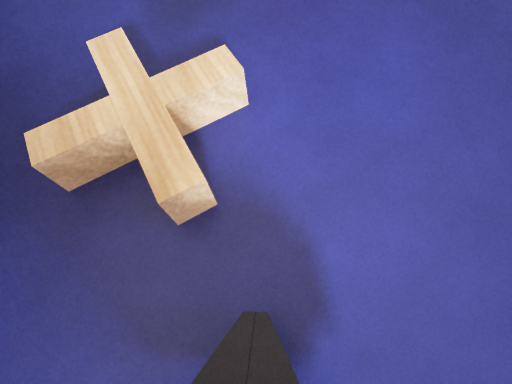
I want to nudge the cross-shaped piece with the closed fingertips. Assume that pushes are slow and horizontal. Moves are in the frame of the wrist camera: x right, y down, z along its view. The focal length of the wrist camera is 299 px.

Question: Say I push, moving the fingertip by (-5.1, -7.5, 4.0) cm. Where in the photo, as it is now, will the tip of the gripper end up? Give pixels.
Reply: (162, 152)

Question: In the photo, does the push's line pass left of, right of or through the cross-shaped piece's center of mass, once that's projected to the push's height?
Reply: Through it

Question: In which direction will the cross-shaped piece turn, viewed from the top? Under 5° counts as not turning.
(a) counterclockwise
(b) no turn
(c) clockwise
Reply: b
